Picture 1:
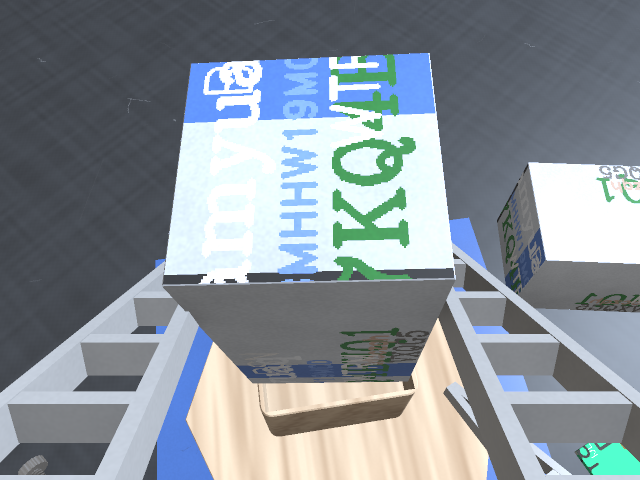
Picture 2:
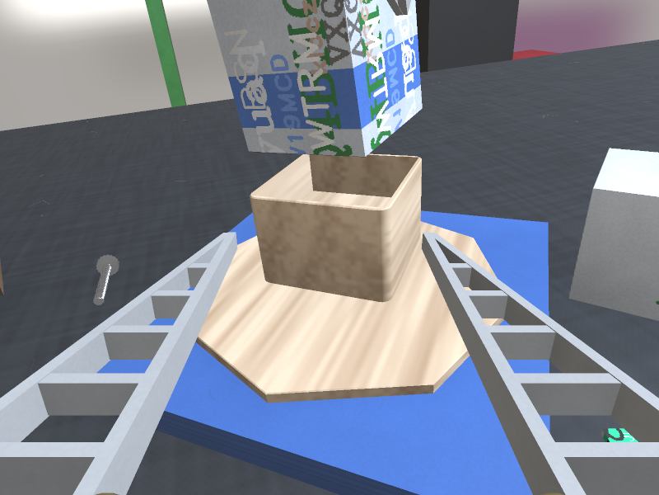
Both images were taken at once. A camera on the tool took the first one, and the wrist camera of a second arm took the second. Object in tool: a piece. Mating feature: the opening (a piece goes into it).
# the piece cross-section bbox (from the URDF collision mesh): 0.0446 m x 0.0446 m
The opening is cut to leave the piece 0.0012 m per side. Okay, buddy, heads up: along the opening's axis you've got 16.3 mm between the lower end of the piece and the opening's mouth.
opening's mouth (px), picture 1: (328, 329)
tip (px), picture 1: (329, 308)
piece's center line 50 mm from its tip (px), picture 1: (319, 238)
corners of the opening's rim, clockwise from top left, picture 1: (251, 275), (383, 257), (414, 388), (265, 412)
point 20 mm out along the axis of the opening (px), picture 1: (329, 305)
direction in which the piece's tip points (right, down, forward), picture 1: [0.06, 0.42, 0.90]
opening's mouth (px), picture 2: (340, 175)
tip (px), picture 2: (337, 129)
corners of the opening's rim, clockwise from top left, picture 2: (251, 195), (308, 151), (418, 157), (384, 207)
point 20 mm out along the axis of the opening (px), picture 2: (336, 119)
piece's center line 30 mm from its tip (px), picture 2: (322, 36)
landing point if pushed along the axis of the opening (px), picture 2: (340, 174)
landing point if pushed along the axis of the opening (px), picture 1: (328, 327)
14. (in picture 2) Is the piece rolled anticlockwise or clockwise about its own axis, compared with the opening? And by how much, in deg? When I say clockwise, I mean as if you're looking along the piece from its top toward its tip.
clockwise, 9°
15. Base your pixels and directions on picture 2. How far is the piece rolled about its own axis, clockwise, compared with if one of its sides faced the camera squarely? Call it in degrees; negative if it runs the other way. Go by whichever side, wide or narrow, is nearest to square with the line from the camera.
33
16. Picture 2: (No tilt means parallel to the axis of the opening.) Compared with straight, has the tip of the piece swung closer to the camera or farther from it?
farther
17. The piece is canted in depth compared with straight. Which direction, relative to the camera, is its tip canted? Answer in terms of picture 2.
Away from the camera
